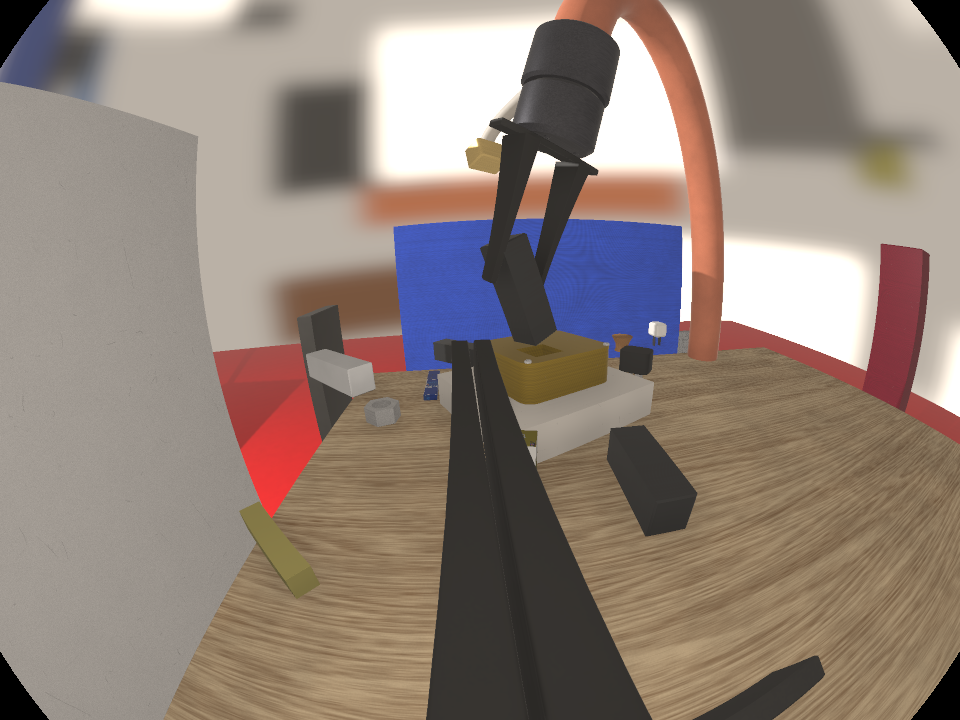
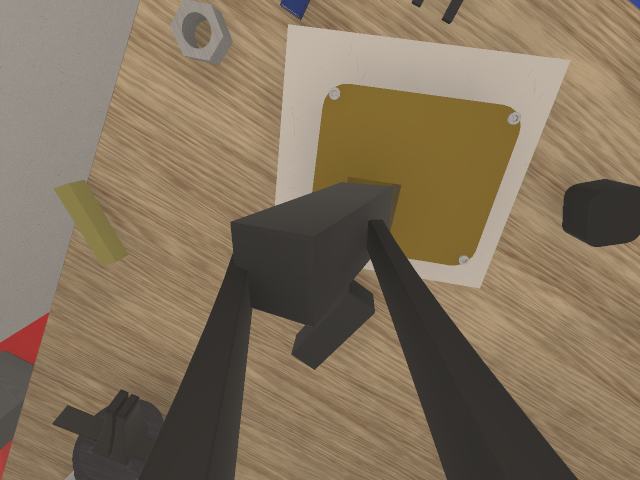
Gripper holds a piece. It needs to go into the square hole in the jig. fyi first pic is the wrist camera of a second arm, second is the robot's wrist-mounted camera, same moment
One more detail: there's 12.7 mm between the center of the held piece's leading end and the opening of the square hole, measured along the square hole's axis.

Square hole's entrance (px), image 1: (539, 350)
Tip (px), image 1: (535, 336)
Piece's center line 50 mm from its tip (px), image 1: (518, 284)
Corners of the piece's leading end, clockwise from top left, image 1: (516, 341), (535, 328), (555, 331), (535, 346)
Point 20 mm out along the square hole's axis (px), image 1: (539, 328)
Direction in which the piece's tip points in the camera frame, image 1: [0.35, 0.84, 0.42]
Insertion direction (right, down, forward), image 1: [0.05, 0.96, 0.29]
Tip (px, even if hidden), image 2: (365, 209)
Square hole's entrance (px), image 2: (369, 206)
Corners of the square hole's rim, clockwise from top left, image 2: (348, 176), (401, 184), (389, 234), (339, 226)
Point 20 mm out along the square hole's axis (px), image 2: (371, 216)
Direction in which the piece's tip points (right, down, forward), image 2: [0.44, -0.30, 0.85]
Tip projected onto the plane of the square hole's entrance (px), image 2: (364, 203)
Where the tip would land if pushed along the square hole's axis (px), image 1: (535, 350)

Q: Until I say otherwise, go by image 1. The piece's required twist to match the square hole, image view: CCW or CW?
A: CW

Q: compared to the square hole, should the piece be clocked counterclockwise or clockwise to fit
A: clockwise

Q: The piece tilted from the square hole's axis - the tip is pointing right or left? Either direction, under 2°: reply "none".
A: Right

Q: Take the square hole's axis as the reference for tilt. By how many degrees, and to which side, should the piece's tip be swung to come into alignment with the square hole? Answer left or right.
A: 16 degrees, left

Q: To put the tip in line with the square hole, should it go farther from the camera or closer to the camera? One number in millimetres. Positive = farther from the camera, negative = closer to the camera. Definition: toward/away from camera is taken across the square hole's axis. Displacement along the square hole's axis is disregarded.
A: 1

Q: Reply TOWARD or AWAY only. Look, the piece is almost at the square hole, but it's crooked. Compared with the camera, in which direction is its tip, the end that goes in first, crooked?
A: AWAY

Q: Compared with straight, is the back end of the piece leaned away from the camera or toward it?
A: Toward the camera

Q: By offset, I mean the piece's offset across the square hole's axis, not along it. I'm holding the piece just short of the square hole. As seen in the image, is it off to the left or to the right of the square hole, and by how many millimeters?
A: To the left, 3 mm
